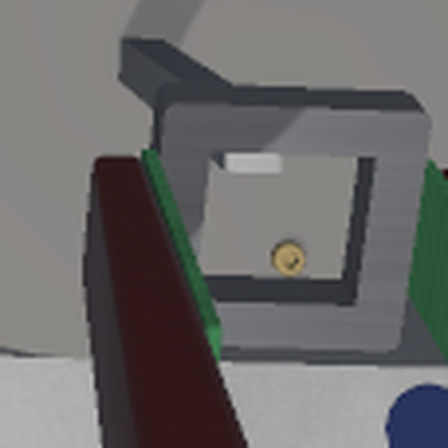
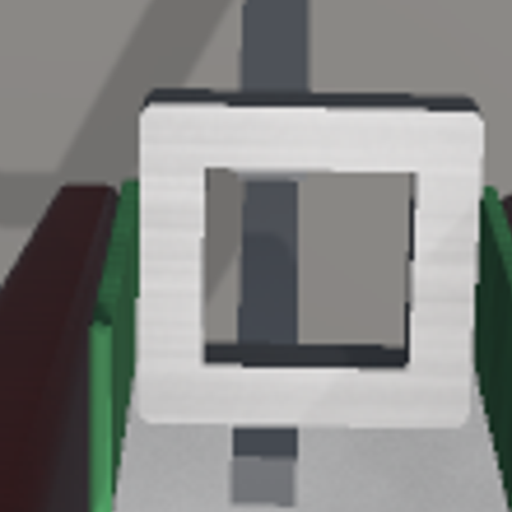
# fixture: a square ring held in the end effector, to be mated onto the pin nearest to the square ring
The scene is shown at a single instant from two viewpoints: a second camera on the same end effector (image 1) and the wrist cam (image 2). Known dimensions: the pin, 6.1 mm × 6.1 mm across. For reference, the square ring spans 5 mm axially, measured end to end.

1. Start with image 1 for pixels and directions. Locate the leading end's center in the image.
(272, 204)
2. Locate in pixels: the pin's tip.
(254, 143)
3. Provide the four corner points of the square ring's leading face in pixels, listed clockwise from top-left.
(156, 80), (417, 90), (383, 323), (131, 315)
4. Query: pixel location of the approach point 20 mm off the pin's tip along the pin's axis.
(308, 184)
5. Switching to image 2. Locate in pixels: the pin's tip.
(272, 150)
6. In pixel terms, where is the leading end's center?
(306, 249)
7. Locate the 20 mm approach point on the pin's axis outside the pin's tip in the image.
(269, 293)
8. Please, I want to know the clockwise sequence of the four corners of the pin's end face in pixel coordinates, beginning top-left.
(237, 118), (309, 120), (307, 180), (236, 178)
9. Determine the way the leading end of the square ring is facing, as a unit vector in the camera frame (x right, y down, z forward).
[-0.02, -0.27, 0.96]
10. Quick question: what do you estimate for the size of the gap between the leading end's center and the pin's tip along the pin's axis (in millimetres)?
17.6
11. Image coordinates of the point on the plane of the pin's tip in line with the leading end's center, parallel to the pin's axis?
(306, 125)
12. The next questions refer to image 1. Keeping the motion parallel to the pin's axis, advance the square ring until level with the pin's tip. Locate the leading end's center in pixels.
(227, 167)
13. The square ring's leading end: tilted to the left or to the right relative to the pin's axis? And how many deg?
1° right
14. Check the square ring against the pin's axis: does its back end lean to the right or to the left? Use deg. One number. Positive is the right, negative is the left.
-1
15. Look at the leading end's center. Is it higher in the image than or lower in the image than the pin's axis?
Lower
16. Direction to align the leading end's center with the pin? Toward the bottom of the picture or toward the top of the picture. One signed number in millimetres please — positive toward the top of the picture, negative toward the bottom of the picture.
2.4
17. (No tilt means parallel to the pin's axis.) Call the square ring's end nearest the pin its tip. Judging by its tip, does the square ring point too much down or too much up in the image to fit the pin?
up
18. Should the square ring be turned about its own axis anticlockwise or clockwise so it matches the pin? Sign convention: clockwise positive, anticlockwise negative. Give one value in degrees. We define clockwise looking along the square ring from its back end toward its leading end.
0
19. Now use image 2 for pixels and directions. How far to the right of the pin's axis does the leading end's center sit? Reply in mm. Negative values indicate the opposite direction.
2.9
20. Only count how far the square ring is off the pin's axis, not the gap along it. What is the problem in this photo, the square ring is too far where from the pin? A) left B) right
B
